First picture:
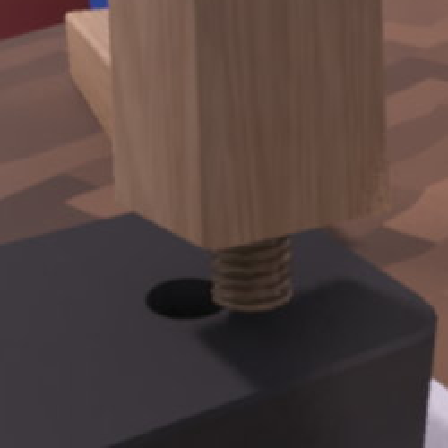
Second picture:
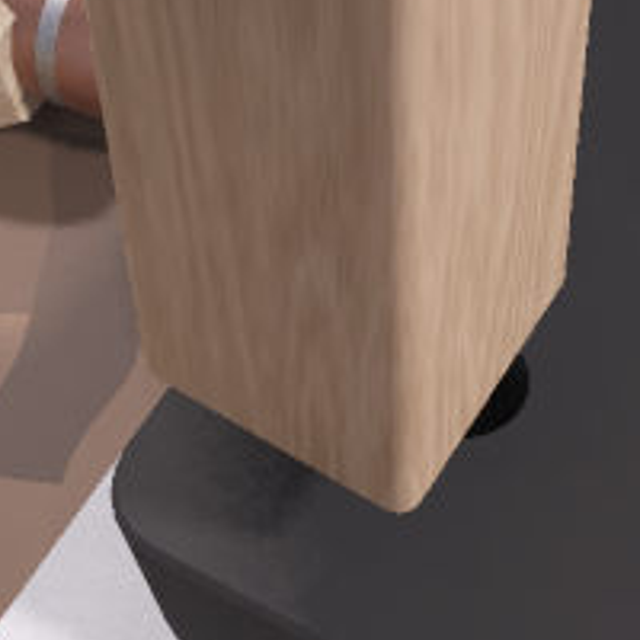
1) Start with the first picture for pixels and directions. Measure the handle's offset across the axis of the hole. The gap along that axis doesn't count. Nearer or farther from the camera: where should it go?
farther

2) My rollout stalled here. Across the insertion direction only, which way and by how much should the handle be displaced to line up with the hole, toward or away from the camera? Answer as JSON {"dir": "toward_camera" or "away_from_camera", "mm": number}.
{"dir": "away_from_camera", "mm": 3.9}

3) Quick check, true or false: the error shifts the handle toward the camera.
True

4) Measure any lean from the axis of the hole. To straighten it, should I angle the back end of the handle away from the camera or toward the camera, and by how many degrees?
Toward the camera, 9 degrees

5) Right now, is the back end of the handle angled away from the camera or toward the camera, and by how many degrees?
Away from the camera, 9 degrees

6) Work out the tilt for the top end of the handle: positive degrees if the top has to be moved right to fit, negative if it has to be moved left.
+2°

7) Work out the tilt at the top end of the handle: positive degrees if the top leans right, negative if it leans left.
-2°

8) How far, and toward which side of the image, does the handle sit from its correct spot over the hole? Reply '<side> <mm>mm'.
right 8.0mm
